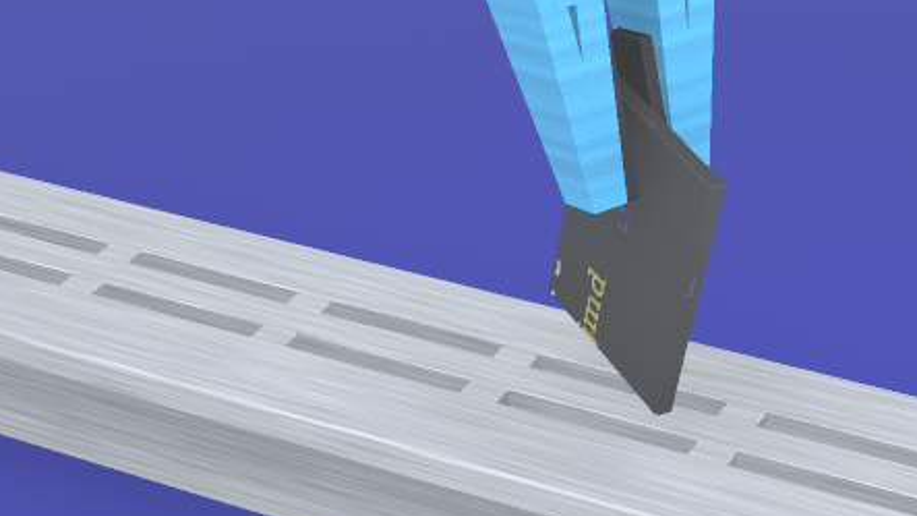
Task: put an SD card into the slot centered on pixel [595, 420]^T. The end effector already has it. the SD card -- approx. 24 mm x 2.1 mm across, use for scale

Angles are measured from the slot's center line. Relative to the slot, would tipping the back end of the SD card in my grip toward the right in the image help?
No
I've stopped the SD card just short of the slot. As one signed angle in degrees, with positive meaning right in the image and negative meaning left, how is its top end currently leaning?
12.3°
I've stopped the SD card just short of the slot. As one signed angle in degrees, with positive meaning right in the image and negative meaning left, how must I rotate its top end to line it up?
-12.3°
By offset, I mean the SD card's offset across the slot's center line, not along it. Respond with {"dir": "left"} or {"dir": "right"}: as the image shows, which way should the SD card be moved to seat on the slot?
{"dir": "left"}
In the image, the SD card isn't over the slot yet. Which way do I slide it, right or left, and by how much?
Left, 2.0 mm
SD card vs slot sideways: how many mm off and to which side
2.0 mm, right
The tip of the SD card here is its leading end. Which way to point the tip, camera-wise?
Toward the camera.
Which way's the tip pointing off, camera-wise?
Away from the camera.
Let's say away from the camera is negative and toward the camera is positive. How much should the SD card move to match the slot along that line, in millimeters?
+4.3 mm
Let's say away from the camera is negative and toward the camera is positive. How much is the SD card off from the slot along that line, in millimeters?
-4.3 mm
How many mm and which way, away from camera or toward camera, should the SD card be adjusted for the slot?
4.3 mm toward the camera.
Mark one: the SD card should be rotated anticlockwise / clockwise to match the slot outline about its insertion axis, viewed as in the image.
anticlockwise
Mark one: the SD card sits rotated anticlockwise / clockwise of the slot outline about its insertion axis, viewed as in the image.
clockwise
